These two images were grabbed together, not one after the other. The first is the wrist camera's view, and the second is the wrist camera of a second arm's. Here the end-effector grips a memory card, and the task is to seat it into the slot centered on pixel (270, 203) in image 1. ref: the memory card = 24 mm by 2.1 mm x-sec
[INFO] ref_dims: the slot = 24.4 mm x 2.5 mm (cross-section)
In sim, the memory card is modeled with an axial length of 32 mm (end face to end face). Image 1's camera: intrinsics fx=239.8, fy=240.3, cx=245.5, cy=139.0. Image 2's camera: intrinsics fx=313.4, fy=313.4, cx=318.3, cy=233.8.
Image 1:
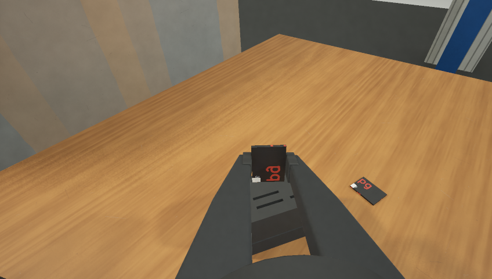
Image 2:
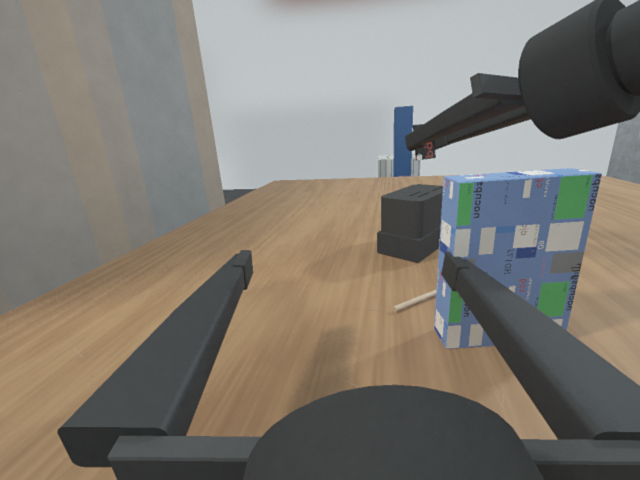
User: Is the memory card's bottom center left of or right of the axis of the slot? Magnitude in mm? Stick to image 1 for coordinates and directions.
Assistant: Left, 2.0 mm
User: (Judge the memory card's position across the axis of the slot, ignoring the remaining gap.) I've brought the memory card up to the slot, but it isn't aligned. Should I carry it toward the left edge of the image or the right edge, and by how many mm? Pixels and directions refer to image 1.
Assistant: The right edge, 2.0 mm
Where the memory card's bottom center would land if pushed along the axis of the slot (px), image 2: (424, 195)
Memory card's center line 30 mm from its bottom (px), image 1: (268, 148)
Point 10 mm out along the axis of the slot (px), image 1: (270, 196)
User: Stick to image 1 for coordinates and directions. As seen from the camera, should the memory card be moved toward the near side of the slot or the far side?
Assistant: far
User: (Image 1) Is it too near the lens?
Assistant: Yes
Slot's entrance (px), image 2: (423, 194)
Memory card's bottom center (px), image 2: (425, 159)
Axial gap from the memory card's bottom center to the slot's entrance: 34.3 mm
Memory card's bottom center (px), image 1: (268, 181)
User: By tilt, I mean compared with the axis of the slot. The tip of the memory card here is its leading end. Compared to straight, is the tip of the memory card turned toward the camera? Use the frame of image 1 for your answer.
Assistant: Yes
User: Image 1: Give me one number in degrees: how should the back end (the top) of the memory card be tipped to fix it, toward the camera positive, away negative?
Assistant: +10°
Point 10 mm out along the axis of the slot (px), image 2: (424, 184)
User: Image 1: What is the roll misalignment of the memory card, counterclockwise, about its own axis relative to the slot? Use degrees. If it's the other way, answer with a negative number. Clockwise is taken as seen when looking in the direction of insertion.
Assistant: -19
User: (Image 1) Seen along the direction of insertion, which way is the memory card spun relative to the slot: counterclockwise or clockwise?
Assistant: It's spun clockwise.
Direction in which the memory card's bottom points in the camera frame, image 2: [0.14, 0.98, 0.17]
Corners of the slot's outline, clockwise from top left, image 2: (416, 196), (428, 192), (430, 192), (419, 197)
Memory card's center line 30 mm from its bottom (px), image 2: (423, 126)
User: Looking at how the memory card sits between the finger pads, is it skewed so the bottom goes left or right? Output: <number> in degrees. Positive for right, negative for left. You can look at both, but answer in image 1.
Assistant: 3
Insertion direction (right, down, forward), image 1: [0.05, 0.74, 0.67]
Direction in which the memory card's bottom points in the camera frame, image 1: [0.04, 0.85, 0.53]
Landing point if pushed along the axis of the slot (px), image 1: (267, 206)
